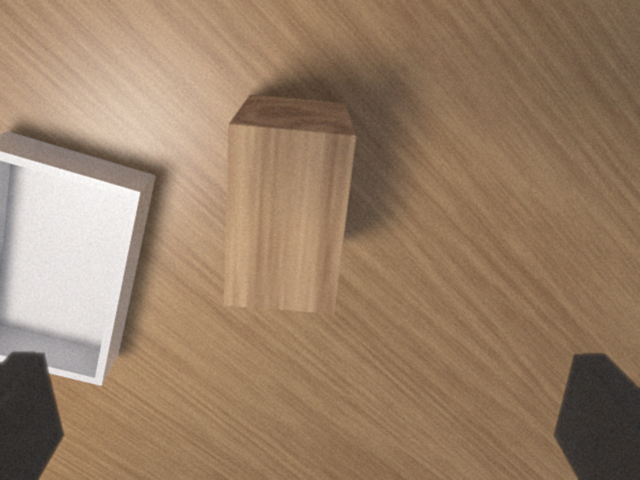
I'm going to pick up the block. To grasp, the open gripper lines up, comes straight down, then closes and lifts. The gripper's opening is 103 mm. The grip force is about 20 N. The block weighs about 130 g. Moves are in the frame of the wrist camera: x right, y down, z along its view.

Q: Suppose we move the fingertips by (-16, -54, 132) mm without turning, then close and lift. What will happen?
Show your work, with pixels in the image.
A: Open fingertips: (167, 190) and (394, 191)
Their height above the table: 24 mm
Way in: clear.
The fingers overlap it by 44 mm from their tips.
Width at the pads: 45 mm
Once gripped, the pads press on it head-on.
Weight: about 130 g
Center of mass: (289, 196), 1 mm horizontally from the middle of where it's gripped
The pads can hold that.
Answer: It's held firmly, and lifts cleanly.
